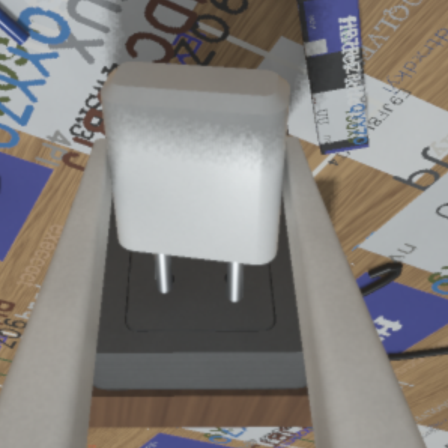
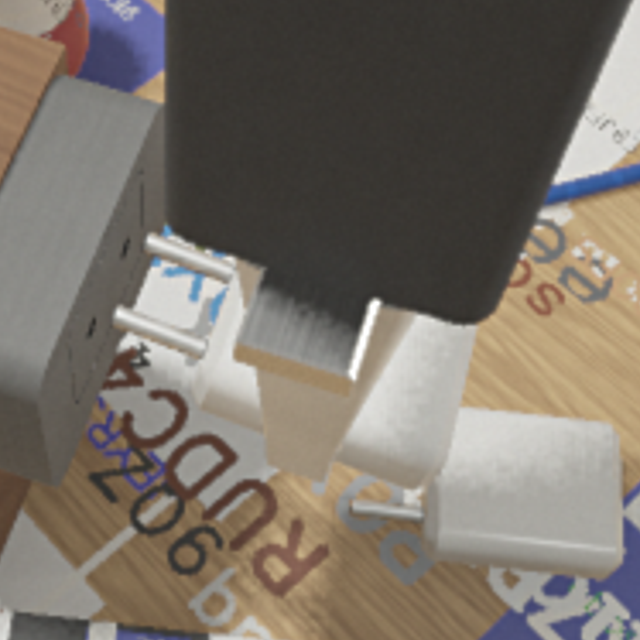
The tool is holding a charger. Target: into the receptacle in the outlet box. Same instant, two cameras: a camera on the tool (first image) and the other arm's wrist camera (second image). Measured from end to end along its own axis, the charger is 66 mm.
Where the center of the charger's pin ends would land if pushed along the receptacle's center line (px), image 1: (199, 300)
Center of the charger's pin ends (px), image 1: (199, 292)
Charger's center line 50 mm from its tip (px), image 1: (196, 141)
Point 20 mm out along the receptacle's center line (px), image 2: (204, 318)
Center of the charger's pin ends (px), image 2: (128, 277)
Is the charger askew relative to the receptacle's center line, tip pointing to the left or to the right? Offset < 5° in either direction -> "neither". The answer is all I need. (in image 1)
neither
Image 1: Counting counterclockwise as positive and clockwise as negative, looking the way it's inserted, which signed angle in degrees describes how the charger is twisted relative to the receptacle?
-10°
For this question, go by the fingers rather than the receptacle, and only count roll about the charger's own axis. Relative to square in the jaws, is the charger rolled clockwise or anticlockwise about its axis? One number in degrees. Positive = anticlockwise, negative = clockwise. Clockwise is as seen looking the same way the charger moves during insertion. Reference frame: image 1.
-10
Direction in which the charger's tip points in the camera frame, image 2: [-0.93, -0.36, 0.03]
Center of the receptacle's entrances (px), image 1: (199, 278)
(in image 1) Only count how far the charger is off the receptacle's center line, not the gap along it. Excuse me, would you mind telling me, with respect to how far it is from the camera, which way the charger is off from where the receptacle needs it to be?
Too near the camera
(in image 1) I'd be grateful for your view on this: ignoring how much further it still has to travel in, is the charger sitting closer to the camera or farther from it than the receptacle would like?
closer
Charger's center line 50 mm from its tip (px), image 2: (373, 370)
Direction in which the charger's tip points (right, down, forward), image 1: [0.03, 0.80, 0.59]
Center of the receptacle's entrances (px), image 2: (108, 288)
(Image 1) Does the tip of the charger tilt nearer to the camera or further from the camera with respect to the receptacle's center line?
Nearer
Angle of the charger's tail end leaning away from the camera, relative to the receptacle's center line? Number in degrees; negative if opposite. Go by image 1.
+9
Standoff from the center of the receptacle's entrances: 4 mm
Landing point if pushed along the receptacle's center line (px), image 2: (107, 270)
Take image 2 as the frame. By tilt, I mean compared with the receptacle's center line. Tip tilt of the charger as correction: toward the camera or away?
As correction, the tip should be tilted 8° away from the camera.
